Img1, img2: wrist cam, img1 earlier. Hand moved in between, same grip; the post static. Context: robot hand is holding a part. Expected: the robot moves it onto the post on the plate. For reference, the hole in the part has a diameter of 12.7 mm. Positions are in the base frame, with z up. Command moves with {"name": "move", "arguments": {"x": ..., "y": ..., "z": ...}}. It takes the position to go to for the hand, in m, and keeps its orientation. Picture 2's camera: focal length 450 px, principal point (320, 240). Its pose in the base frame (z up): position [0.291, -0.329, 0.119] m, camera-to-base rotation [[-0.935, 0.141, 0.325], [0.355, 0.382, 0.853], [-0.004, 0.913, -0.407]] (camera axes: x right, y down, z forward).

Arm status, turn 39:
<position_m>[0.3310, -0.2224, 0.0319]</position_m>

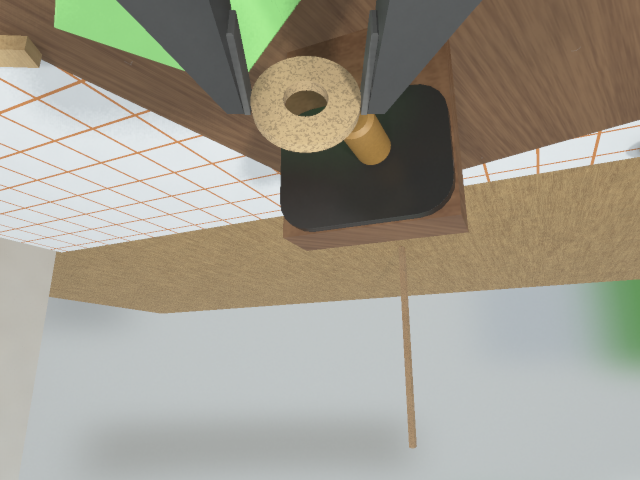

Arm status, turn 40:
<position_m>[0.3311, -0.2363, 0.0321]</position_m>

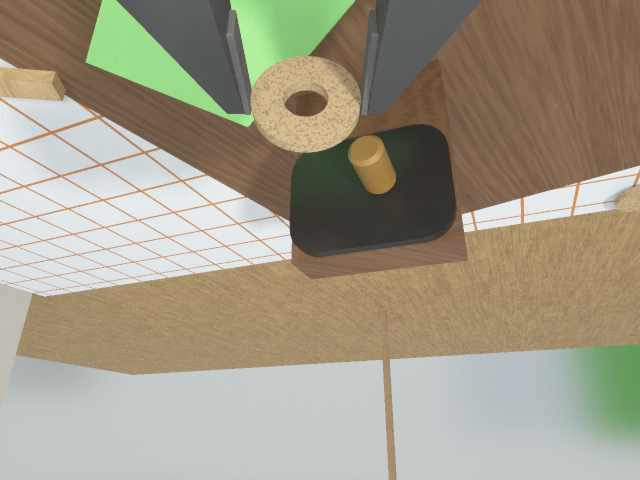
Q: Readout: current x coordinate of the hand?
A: 0.3311
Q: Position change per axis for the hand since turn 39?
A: [0.0001, -0.0139, 0.0002]
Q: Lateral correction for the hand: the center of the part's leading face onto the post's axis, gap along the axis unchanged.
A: {"name": "move", "arguments": {"x": 0.3207, "y": -0.2363, "z": 0.0322}}
